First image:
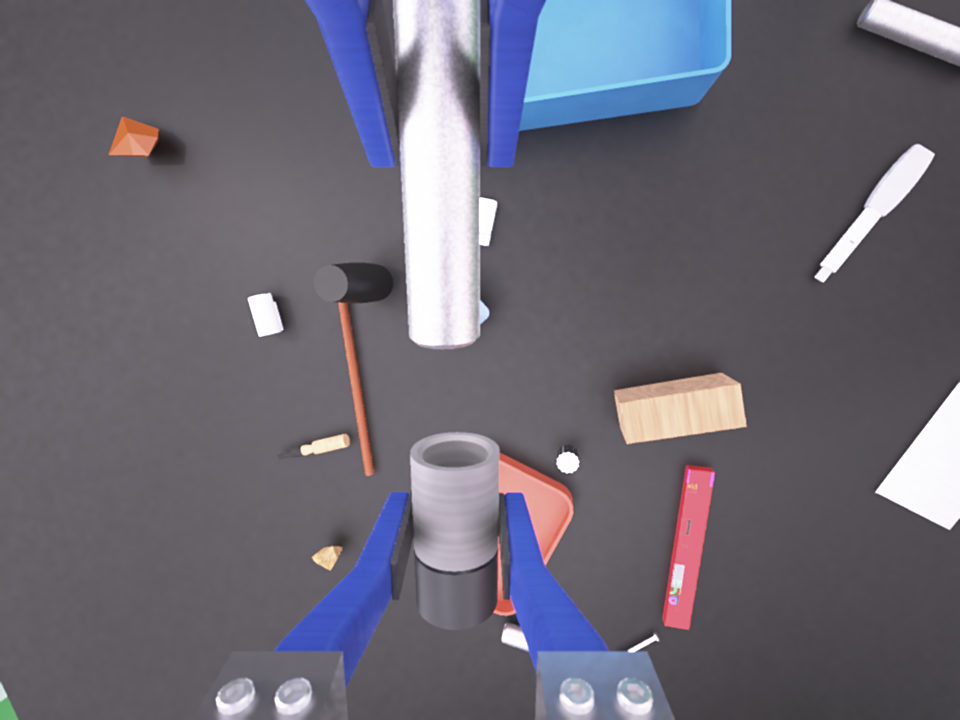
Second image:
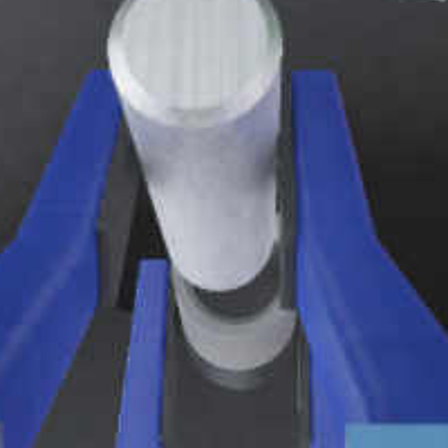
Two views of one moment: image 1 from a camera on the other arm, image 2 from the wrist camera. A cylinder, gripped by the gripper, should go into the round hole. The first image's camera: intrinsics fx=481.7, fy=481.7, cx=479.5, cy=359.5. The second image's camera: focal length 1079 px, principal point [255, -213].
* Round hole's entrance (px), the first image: [455, 449]
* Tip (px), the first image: [445, 340]
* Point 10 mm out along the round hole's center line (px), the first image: [454, 412]
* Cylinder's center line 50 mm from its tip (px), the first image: [439, 93]
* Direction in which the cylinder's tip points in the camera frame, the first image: [0.00, 0.95, 0.32]
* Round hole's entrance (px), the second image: [236, 265]
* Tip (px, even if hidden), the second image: [220, 234]
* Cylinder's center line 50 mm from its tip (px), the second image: [206, 127]
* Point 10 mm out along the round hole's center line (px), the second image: [235, 247]
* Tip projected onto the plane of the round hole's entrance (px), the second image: [225, 287]
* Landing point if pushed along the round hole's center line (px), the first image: [447, 456]
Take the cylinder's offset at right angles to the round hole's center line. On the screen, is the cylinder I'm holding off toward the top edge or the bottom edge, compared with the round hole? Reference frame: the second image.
bottom
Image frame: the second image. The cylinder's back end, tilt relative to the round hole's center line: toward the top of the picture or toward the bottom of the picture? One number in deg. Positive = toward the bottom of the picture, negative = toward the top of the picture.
+4.1
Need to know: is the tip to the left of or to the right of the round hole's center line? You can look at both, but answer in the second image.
Left
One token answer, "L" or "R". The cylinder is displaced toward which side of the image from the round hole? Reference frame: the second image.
L
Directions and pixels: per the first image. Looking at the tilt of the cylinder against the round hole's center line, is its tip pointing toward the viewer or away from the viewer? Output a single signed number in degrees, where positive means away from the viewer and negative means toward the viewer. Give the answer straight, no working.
+4.1
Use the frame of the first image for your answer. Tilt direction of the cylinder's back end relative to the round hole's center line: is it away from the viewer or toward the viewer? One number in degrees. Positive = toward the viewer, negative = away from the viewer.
+4.1
